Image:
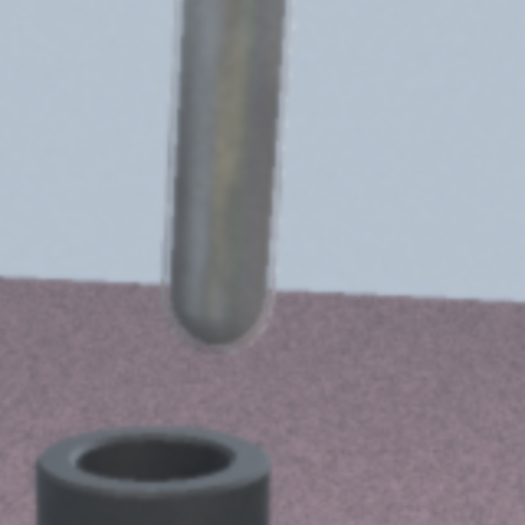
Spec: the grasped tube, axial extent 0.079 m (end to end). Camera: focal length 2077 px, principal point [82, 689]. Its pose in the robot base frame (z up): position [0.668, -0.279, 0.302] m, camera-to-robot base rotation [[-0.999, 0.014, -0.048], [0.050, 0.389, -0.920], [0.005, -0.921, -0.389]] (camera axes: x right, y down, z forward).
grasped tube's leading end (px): [214, 352]
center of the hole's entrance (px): [152, 456]
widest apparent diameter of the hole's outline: 155 px
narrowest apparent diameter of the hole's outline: 45 px
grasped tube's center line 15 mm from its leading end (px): [225, 155]
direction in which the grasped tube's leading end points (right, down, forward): [-0.03, 0.91, 0.42]
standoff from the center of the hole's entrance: 8 mm
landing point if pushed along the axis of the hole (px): [213, 455]
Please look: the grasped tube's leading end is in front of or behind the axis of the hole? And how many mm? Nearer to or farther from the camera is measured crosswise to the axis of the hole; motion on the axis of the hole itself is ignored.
0 mm
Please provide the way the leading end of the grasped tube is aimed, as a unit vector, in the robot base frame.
[0.02, -0.04, -1.00]
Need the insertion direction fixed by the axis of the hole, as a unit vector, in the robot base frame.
[-0.02, 0.00, -1.00]
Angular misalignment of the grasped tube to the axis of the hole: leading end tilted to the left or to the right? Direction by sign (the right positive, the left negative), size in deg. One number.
-2.5
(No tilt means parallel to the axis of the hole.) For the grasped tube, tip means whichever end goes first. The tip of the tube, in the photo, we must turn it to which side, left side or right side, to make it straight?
right
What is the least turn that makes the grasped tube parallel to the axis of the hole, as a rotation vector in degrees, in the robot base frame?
[2, 2, 0]
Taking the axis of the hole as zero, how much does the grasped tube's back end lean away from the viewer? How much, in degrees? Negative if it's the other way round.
-1.9
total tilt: 3.1°
